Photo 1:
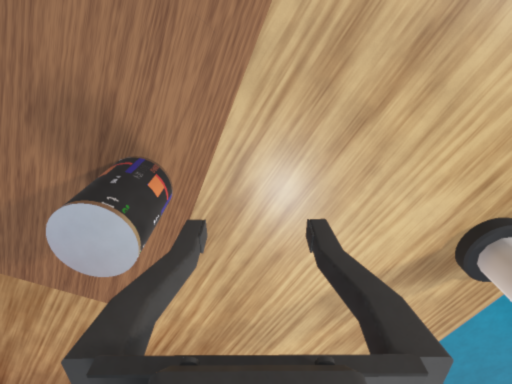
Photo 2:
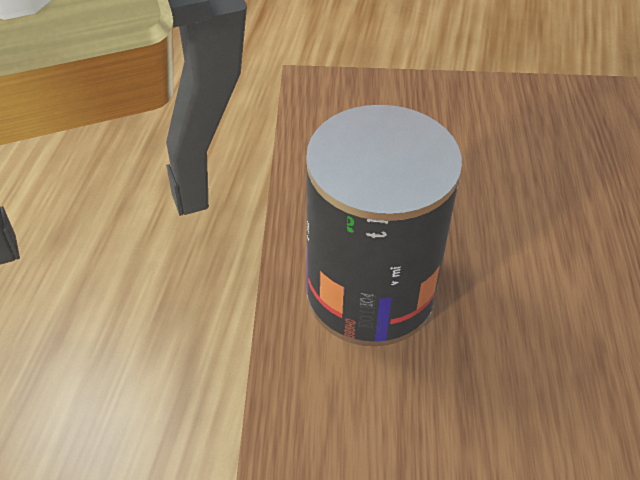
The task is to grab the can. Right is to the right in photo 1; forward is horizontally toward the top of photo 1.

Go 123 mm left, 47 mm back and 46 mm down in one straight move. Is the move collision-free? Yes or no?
Yes
